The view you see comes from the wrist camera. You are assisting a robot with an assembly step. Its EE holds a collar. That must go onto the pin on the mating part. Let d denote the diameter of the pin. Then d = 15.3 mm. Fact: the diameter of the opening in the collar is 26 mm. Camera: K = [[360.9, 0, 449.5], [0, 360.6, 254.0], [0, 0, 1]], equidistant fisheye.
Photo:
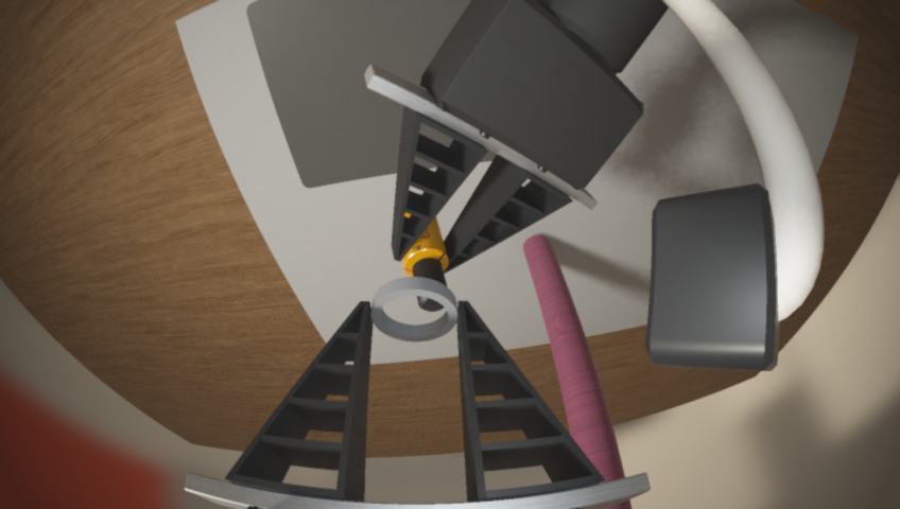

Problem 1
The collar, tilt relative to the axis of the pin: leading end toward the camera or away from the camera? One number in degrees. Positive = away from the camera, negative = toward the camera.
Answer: 4
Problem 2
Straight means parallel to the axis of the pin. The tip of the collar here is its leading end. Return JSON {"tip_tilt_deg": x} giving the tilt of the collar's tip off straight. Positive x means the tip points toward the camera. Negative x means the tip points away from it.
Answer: {"tip_tilt_deg": -4}
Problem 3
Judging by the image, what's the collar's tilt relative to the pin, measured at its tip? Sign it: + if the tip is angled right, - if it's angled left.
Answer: 9°
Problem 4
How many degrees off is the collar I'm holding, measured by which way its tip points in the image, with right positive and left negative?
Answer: 9°
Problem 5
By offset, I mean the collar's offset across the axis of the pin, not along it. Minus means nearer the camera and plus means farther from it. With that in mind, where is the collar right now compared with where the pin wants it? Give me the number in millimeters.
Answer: -22 mm
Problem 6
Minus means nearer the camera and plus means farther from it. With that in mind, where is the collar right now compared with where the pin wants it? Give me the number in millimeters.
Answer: -22 mm
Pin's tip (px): (435, 304)
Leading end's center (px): (414, 305)
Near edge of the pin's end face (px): (433, 297)
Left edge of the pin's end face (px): (422, 306)
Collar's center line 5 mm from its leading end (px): (414, 315)
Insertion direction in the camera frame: [-0.20, -0.71, 0.68]
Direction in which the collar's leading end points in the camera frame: [-0.05, -0.68, 0.73]
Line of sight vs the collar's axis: 51°
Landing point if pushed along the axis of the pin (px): (409, 278)
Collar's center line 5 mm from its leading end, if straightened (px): (416, 315)
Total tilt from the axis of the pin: 10°
